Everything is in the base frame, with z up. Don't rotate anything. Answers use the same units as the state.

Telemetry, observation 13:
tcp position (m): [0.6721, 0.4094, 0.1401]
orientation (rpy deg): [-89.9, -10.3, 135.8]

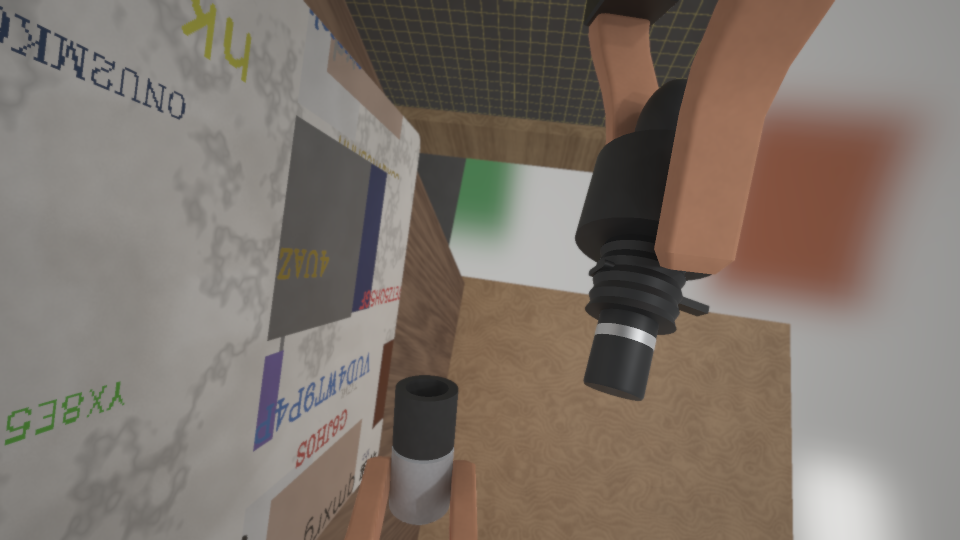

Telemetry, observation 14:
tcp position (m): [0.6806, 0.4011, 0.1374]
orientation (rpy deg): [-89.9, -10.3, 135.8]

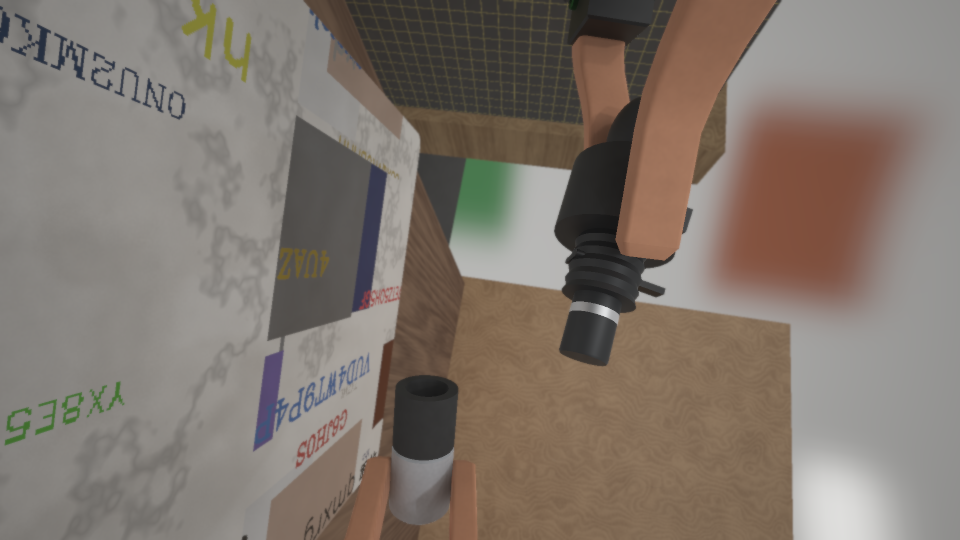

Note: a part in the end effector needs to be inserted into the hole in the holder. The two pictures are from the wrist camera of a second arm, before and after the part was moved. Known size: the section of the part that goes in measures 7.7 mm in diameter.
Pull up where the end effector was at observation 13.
[0.6721, 0.4094, 0.1401]

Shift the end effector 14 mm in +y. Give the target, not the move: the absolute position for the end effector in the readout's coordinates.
[0.6806, 0.4151, 0.1374]
